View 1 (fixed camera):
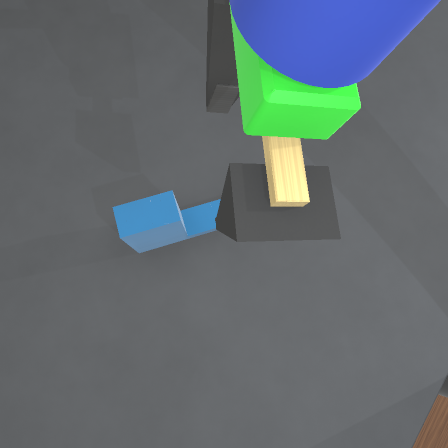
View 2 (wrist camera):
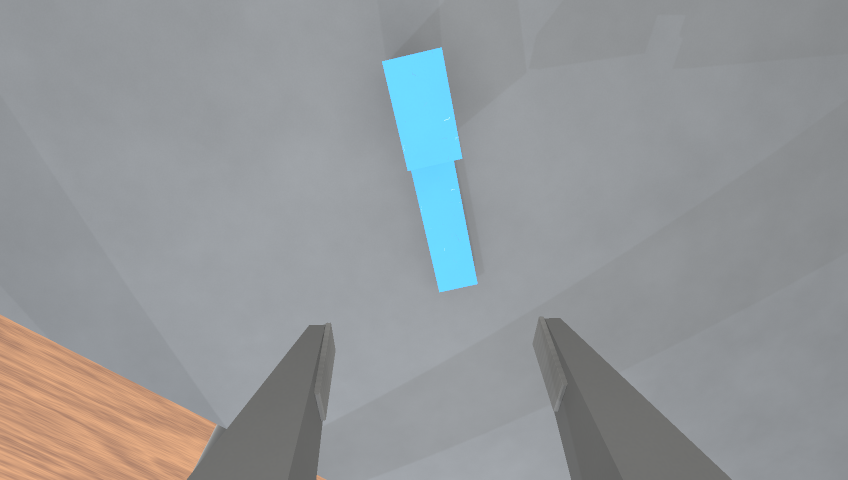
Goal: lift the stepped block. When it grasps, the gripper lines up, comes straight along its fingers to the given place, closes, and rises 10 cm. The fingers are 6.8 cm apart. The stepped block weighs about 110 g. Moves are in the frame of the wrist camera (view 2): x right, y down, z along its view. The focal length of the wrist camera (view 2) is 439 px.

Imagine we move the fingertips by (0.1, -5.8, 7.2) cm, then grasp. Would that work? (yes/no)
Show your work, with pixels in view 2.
Open fingertips: (364, 187) and (500, 185)
Their height above the table: 7.1 cm
Way in: clear.
Between the pads: nothing. They close 0.5 cm short of it.
Answer: no

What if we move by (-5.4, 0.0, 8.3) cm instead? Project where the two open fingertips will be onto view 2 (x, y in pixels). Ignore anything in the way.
(262, 301) and (393, 298)

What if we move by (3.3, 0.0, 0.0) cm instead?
(433, 336) and (632, 330)

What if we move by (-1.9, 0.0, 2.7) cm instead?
(298, 321) and (470, 316)

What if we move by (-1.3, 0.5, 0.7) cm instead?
(299, 345) and (493, 339)

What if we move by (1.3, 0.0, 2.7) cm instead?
(379, 321) and (549, 316)

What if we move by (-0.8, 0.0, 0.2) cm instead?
(311, 335) and (511, 329)
